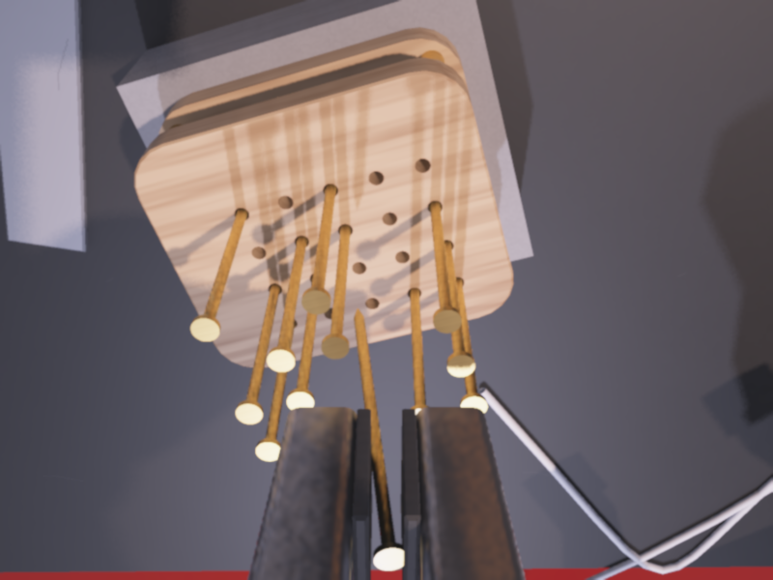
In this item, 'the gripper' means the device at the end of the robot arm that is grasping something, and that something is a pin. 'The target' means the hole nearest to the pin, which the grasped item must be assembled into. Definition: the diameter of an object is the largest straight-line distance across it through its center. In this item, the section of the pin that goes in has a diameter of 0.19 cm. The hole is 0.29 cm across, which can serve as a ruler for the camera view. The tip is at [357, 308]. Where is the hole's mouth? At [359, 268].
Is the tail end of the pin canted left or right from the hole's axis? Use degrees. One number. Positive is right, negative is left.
6
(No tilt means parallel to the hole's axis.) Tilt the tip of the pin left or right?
Right
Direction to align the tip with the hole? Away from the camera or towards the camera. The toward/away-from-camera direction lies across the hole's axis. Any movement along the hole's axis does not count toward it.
towards
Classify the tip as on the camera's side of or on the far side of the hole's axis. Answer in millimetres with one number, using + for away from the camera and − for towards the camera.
1.2
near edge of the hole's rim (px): [359, 261]
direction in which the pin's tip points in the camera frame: [-0.10, -0.55, 0.83]
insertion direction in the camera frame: [0.00, -0.55, 0.83]
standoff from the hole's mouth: 12.2 mm
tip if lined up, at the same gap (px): [357, 303]
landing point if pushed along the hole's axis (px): [359, 273]
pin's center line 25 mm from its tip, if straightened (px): [353, 399]
